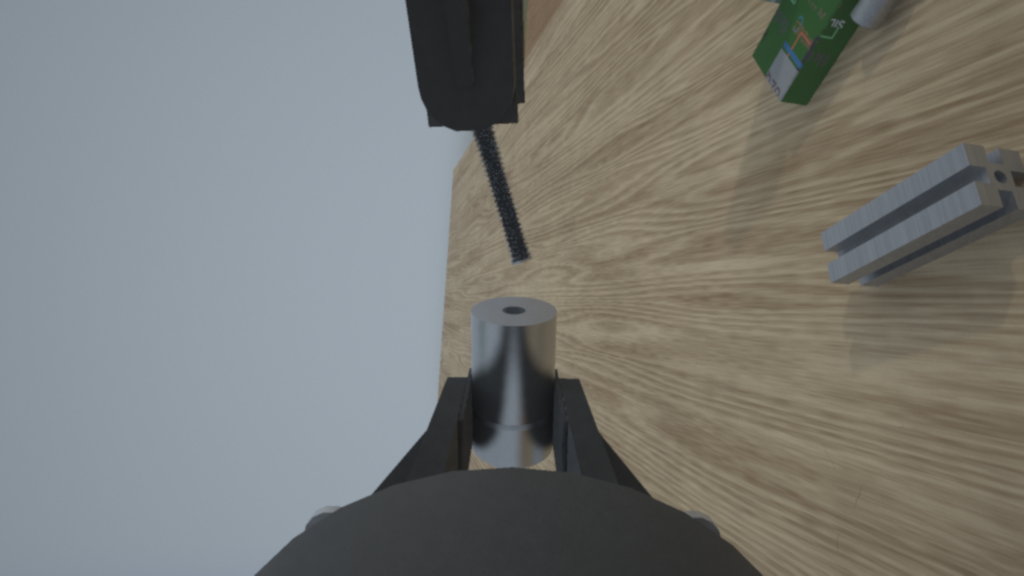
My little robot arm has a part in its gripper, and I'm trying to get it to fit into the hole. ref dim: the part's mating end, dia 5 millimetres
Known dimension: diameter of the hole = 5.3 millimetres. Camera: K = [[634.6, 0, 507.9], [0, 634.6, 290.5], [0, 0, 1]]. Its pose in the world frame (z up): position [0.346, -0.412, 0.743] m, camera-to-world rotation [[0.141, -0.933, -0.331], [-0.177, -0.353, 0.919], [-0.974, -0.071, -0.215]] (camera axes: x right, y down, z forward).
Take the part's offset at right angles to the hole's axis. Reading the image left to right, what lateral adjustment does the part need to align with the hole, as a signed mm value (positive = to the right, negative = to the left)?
-1.6 mm

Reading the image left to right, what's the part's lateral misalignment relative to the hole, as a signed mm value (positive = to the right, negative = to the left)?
+1.6 mm

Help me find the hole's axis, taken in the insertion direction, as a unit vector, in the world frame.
[-0.99, -0.05, -0.13]

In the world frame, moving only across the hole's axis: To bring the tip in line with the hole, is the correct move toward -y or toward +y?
+y

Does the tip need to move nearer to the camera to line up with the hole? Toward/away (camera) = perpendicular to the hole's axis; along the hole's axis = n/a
No

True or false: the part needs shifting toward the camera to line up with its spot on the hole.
False

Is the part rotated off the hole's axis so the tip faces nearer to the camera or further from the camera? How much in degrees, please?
10.3° nearer

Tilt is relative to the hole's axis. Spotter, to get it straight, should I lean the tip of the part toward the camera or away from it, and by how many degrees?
Away from the camera, 10.3°

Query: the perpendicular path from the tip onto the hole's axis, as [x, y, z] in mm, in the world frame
[-0.3, 4.5, 0.7]

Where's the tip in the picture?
(522, 261)

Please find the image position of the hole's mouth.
(513, 310)

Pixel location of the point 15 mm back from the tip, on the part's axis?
(501, 192)

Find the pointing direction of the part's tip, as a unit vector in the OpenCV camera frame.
[0.29, 0.95, 0.13]

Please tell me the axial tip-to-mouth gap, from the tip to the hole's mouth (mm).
12.5

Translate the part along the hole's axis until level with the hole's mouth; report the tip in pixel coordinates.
(521, 317)

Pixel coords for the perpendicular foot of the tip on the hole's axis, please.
(514, 256)
